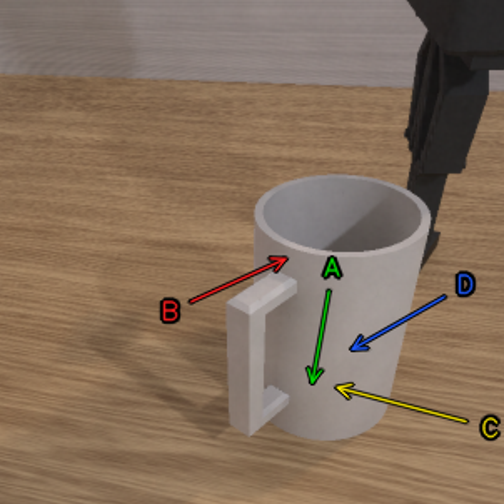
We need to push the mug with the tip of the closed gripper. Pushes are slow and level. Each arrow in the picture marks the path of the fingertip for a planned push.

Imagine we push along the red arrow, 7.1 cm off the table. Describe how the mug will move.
It slides, and turns clockwise by about 30° (seen from above).
